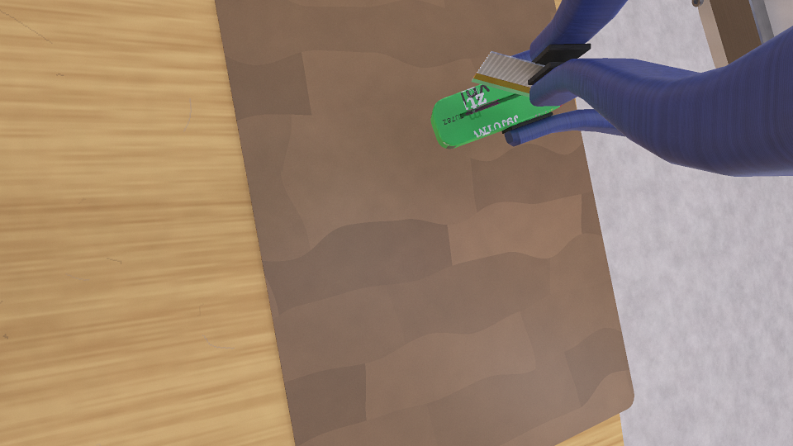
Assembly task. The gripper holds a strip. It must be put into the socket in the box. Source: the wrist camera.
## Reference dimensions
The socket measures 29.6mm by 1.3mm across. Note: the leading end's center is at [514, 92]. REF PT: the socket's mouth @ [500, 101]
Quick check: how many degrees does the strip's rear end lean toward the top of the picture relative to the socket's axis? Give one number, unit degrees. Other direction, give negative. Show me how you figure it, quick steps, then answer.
Leading end at [514, 92]
10 mm back along its center line: [523, 84]
If it were straight, that would be at [522, 85]
The difference has a component of 0.3 px toward the top of the picture
At about 3.39 px/mm, that's 0.3 / 3.39 = 0.1 mm
Its rear end leans asin(0.1 / 10) = 1° that way, so its leading end points toward the bottom of the picture
Answer: 1
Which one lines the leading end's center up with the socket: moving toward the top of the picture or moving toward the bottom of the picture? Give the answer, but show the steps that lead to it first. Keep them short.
Leading end at [514, 92], socket at [500, 101]
Gap along the axis ≈ 10.6 mm
Pushed straight in, it lands at [507, 98]
Its miss has a component of 2.2 px toward the top of the picture
Scale that way ≈ 2.92 px/mm
Offset = 2.2 / 2.92 = 0.8 mm
Answer: Down
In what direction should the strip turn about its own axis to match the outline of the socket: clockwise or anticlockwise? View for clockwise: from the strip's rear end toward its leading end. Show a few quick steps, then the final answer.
Across its leading end, its midline runs from [473, 81] to [555, 103]
Matched to the socket, that would run from [474, 107] to [554, 77]
So it's rolled about 35° clockwise
Answer: Anticlockwise
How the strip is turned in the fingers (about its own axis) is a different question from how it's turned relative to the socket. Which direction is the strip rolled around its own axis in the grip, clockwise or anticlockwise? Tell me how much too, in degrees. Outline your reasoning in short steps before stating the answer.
Across its leading end, its midline runs from [473, 81] to [555, 103]
Square in the fingers, that would run from [471, 93] to [557, 91]
So it's rolled about 16° clockwise
Answer: 16 degrees clockwise
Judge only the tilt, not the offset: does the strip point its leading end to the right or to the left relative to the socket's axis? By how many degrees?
2 degrees left
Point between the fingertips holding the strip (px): [545, 74]
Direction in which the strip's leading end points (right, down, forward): [0.01, -0.08, 1.00]
